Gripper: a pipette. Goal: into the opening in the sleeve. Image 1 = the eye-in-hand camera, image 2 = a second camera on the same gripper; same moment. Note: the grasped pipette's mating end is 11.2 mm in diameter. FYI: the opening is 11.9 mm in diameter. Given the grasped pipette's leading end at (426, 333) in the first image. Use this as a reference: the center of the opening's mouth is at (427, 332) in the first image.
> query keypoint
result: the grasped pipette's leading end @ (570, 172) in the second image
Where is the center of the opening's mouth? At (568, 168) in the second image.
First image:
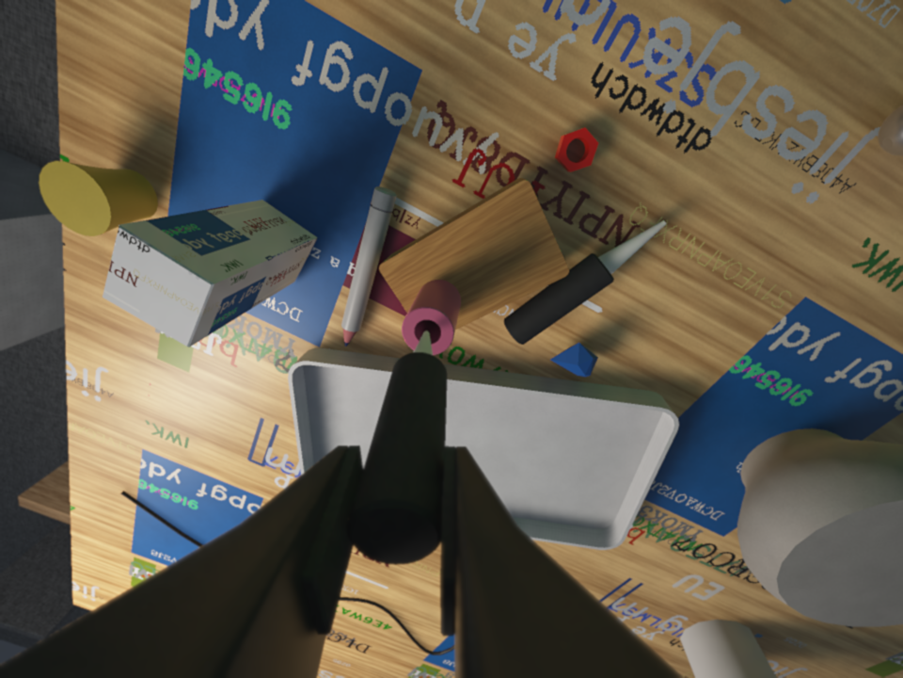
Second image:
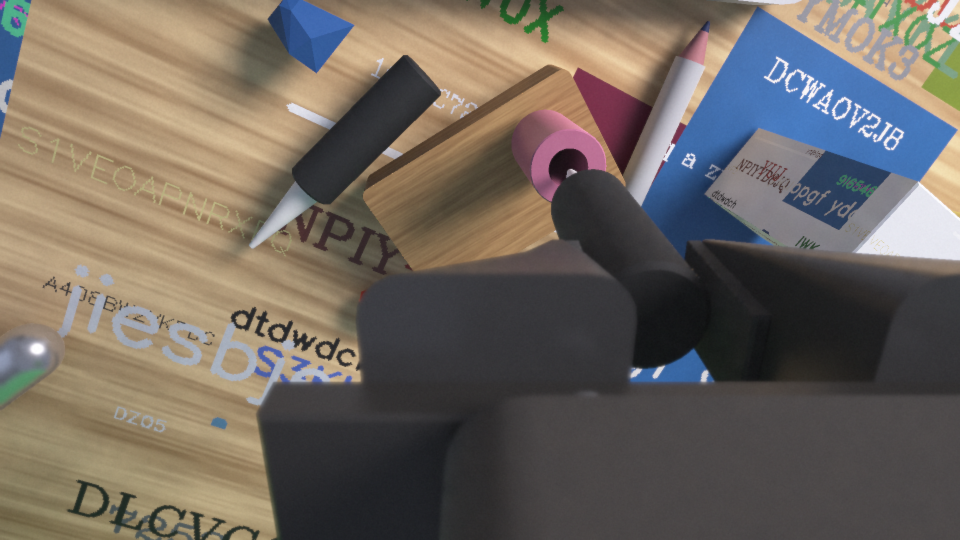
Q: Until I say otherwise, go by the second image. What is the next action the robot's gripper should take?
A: Tilt the pipette's tail end 5.3 deg right, pivoting on its tip. Shift the pipette 0.7 mm up in the image. Then slide it straight in.
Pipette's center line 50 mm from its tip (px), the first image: (415, 405)
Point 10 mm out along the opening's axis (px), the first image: (423, 342)
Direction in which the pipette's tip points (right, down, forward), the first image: [0.01, -0.44, 0.90]
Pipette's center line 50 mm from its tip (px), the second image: (601, 229)
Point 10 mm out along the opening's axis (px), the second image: (576, 176)
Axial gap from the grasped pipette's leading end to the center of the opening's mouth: 2.7 mm
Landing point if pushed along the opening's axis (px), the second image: (568, 170)
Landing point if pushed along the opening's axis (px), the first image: (427, 330)
